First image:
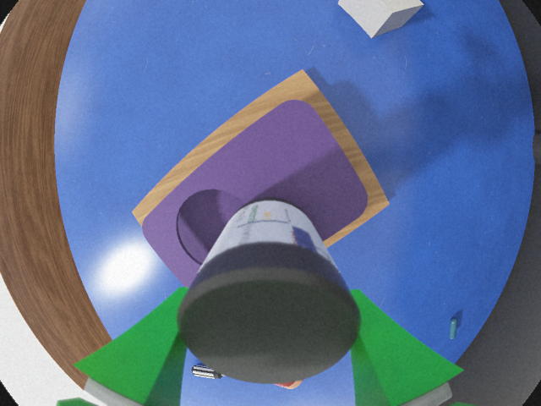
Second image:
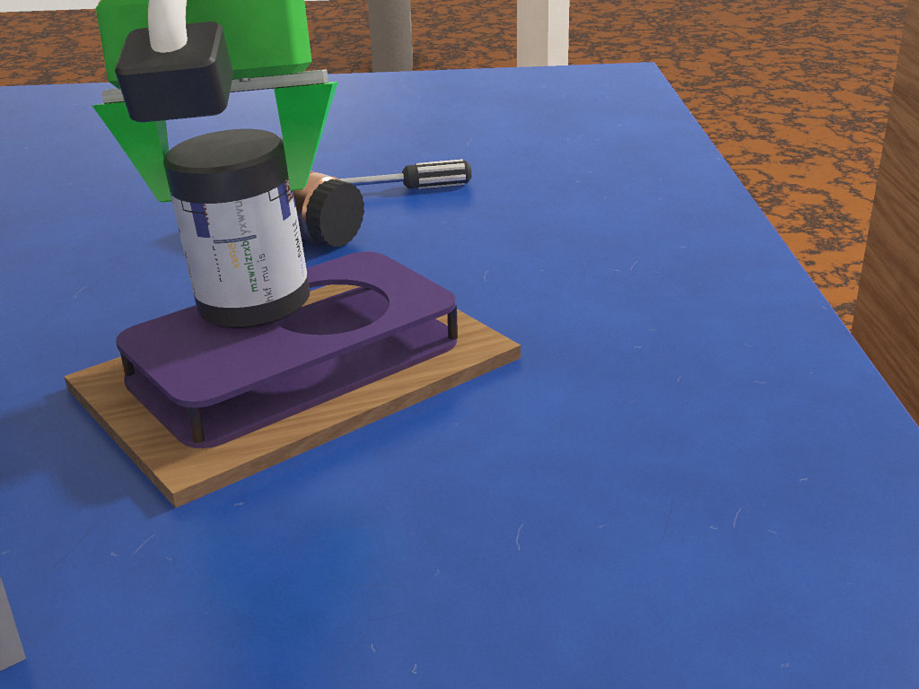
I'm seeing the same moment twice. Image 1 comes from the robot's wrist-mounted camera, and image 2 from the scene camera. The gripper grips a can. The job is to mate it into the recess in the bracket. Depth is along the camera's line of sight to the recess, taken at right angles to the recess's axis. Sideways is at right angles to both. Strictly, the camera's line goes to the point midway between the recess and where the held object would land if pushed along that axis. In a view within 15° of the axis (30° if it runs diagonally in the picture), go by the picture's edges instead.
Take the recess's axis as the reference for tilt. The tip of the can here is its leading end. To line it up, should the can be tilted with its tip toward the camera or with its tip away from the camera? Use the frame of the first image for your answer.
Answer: Tilt it 2° with its tip toward the camera.
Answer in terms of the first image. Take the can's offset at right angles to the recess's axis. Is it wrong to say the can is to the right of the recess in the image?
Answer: No
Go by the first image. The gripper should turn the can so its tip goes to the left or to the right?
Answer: So the tip goes to the right.
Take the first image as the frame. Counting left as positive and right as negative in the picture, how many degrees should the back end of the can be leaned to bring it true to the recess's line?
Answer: 3°
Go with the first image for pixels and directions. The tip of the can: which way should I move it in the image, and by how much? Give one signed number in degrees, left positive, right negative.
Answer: -3°
